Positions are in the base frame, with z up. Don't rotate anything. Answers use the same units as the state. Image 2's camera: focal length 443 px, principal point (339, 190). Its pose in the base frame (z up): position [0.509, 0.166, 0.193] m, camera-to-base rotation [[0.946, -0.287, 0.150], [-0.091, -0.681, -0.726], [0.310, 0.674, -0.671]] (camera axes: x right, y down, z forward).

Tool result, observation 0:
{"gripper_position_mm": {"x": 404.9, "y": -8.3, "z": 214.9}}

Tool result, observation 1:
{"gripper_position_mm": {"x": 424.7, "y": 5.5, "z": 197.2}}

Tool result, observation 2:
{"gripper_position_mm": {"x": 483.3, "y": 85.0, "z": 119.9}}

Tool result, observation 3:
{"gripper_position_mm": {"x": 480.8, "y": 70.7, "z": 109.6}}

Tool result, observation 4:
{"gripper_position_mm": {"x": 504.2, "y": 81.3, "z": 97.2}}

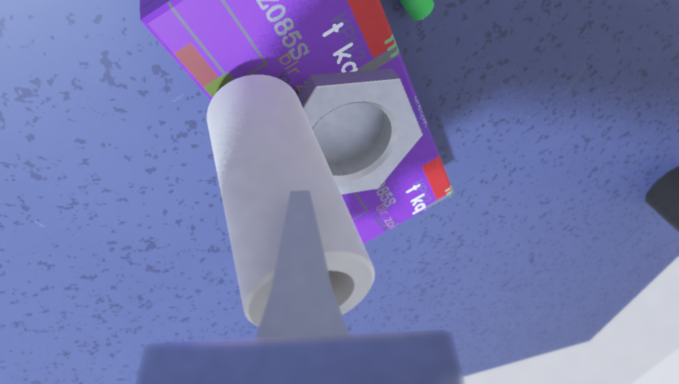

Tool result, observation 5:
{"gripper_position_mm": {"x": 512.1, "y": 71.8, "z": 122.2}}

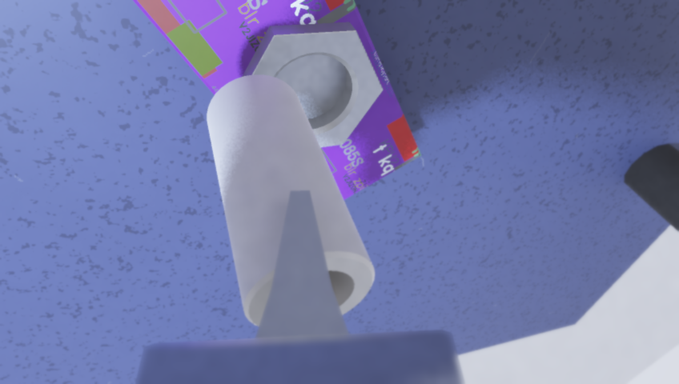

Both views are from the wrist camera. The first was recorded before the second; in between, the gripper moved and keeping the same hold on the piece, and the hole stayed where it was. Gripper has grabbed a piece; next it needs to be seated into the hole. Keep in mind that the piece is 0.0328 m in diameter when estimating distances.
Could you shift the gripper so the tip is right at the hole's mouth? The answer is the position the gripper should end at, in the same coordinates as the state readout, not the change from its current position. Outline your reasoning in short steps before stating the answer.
Now at {"x": 512.1, "y": 71.8, "z": 122.2}
Move by {"x": 26.1, "y": -16.4, "z": -25.7}
x: 512.1 + 26.1 = 538.2
y: 71.8 - 16.4 = 55.4
z: 122.2 - 25.7 = 96.5
Final answer: {"x": 538.2, "y": 55.4, "z": 96.5}
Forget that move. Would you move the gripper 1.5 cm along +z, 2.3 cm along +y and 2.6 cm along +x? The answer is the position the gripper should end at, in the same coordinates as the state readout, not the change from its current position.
{"x": 538.1, "y": 94.8, "z": 137.2}
